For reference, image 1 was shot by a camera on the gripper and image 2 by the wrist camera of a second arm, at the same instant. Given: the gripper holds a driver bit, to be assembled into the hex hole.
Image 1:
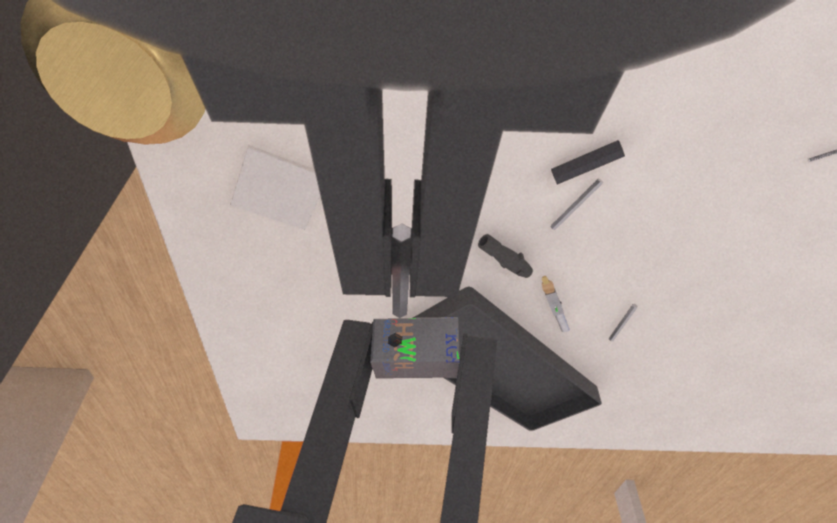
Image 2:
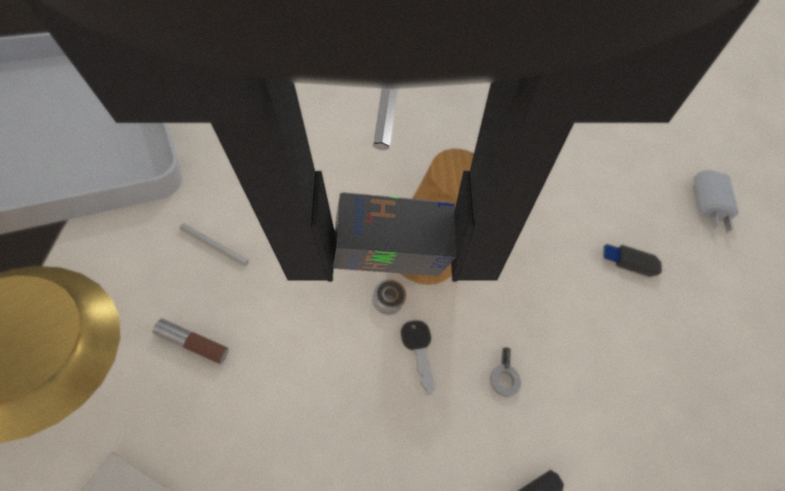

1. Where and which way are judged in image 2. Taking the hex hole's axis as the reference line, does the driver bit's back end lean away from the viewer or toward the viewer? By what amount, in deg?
7 degrees toward

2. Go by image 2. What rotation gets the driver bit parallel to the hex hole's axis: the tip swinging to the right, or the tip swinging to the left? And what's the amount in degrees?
6 degrees right

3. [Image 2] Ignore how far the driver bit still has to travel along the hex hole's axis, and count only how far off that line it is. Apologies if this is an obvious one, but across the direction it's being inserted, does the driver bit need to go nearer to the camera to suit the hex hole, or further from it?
nearer

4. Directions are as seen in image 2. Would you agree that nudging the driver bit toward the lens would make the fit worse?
No
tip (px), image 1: (399, 310)
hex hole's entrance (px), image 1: (394, 339)
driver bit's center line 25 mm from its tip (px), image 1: (400, 279)
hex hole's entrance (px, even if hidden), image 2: (367, 206)
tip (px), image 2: (380, 146)
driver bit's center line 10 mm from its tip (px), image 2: (385, 116)
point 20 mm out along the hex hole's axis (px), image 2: (370, 144)
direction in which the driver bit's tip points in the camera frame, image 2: [-0.13, 0.96, -0.24]
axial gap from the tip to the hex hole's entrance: 20 mm
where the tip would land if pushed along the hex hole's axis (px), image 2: (379, 208)
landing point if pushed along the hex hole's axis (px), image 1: (404, 337)
